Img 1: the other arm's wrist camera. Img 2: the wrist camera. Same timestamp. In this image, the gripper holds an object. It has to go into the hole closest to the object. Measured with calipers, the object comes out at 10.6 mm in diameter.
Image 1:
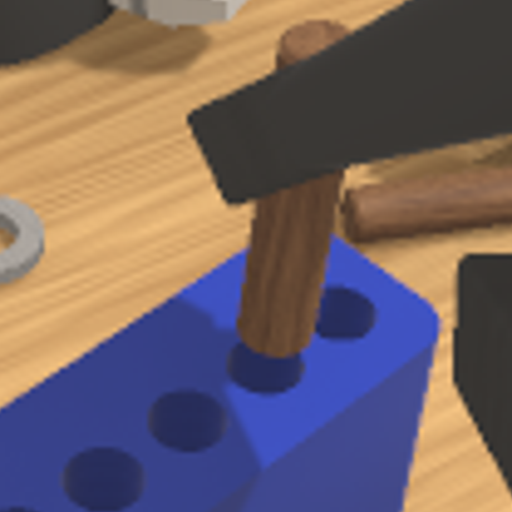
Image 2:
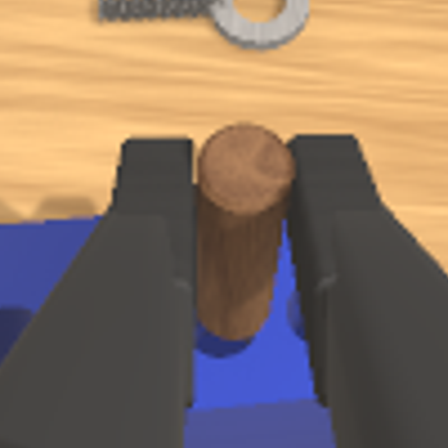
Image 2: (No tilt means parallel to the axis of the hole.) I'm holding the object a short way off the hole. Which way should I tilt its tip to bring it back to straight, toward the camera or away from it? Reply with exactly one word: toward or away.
toward
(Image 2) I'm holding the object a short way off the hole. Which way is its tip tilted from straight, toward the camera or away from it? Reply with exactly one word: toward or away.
away
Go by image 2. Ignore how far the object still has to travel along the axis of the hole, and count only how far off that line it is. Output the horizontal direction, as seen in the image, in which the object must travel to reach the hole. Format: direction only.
left
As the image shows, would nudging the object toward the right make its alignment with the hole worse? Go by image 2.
Yes
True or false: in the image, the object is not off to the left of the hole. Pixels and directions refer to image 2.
True
